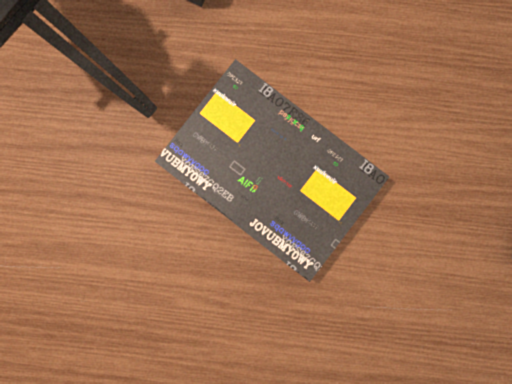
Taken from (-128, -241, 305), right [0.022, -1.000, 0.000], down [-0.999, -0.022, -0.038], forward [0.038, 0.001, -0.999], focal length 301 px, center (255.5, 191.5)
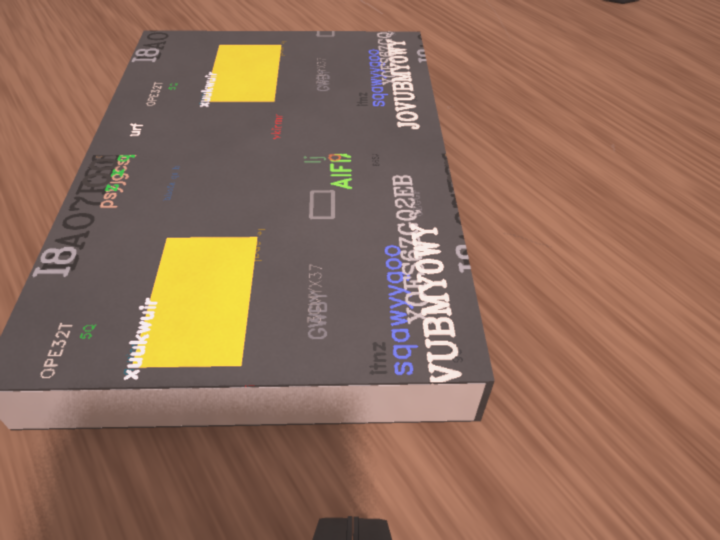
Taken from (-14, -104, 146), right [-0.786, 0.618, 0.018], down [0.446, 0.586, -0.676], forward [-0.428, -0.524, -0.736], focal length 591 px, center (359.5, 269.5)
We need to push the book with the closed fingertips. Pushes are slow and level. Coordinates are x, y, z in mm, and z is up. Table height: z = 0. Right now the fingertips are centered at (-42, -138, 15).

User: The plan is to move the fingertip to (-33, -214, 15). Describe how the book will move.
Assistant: It slides, and turns clockwise by about 10° (seen from above).
